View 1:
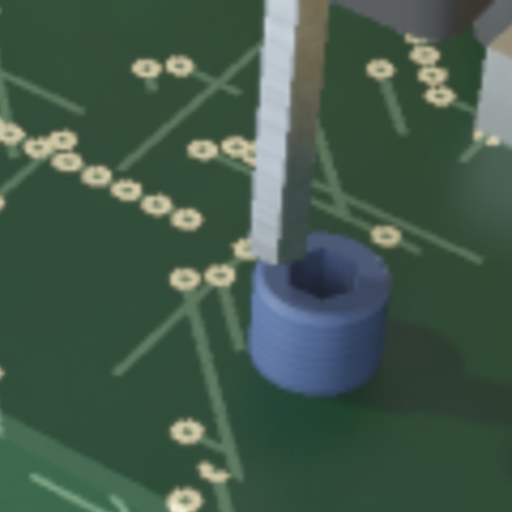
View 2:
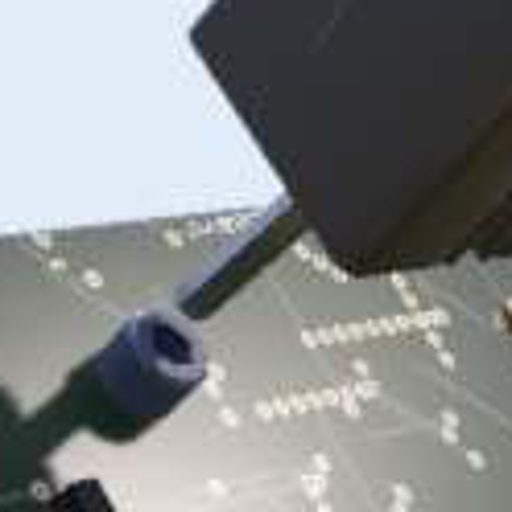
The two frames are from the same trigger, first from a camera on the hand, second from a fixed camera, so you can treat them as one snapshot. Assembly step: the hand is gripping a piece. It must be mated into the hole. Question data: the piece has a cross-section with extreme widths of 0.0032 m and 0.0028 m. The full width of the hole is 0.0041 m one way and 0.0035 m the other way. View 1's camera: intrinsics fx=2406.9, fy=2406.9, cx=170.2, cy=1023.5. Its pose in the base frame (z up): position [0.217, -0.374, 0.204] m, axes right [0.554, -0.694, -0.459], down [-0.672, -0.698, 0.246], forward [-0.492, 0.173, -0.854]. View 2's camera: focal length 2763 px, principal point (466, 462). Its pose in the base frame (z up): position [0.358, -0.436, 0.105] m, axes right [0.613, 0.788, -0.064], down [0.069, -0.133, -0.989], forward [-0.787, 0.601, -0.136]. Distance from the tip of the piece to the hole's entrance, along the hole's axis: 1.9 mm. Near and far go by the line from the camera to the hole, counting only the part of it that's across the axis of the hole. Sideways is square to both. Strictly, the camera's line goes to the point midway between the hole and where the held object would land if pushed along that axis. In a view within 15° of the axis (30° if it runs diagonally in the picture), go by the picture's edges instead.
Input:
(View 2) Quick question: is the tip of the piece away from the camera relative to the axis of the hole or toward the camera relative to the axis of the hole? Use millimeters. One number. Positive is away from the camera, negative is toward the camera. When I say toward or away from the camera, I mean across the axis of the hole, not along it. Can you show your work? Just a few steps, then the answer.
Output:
View 2: leading end at (189, 306), hole at (172, 344)
View 1: leading end at (278, 249), hole at (323, 273)
Let g be the gap along the axis, d the offset away from view 2's camera, and s the offset to the right in view 2
s ≈ -1.1 mm
In view 2 it looks 2.9 mm out along the axis: 0.79 g + 0.61 d = 2.9
In view 1 it looks -2.3 mm across the axis (right is positive): -0.99 d + 0.1 s = -2.3
Solving: g = 2.0 mm, d = 2.2 mm
So: 2.2
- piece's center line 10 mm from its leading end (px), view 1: (292, 66)
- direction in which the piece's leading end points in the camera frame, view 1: [-0.03, 0.58, 0.81]
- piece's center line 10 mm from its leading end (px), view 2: (274, 230)
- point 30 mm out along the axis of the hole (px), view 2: (426, 91)
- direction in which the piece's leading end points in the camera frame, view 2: [-0.65, 0.51, 0.56]
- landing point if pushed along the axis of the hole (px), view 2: (174, 321)
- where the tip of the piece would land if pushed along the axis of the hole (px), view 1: (275, 280)
